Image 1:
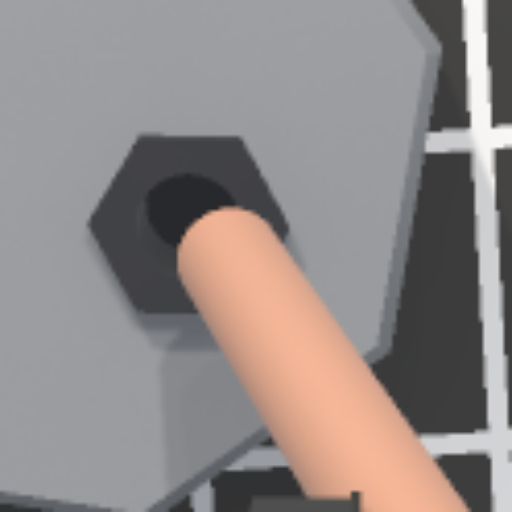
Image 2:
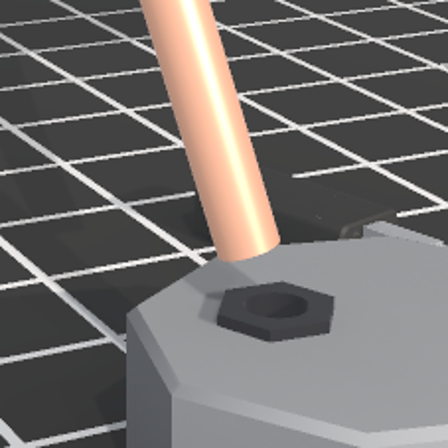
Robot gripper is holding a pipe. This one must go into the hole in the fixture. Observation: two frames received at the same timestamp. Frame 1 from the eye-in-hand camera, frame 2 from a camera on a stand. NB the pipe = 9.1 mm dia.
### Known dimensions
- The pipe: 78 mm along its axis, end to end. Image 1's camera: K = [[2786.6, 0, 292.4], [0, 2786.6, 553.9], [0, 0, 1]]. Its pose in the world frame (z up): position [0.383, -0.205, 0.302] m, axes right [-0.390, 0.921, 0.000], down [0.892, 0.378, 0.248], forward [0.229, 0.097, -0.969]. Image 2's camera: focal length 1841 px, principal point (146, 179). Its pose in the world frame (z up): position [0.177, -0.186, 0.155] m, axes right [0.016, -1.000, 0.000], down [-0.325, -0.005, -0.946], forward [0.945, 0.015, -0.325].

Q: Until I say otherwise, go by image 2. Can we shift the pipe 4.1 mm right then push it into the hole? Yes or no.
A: No. Swing the pipe's back end 17.2 deg right and 4.4 deg toward the camera, pivoting on its tip. Then make that move, and slide it straight in.
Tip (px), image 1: (228, 258)
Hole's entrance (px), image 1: (188, 226)
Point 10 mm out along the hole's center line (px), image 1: (184, 242)
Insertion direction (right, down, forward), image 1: [0.00, -0.25, 0.97]
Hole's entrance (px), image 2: (276, 305)
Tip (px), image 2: (249, 248)
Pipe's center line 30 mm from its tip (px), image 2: (188, 46)
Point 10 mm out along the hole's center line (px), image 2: (278, 239)
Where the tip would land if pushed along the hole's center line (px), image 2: (248, 305)
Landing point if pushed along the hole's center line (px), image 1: (230, 244)

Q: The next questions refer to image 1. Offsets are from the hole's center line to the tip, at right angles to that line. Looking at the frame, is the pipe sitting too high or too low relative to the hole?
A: Too low

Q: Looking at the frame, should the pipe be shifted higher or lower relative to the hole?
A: Higher
